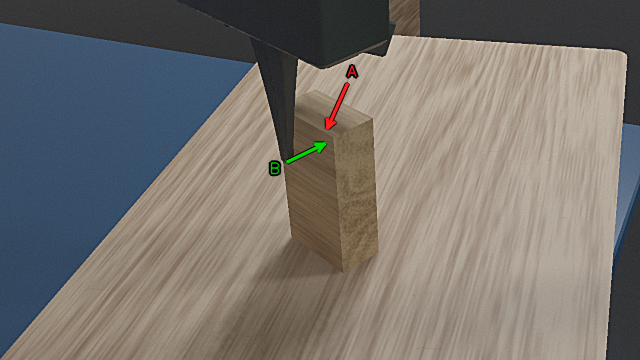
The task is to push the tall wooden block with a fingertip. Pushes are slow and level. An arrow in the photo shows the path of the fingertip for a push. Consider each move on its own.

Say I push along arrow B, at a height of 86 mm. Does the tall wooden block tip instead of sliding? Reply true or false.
true

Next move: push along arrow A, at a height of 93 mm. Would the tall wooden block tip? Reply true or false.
true
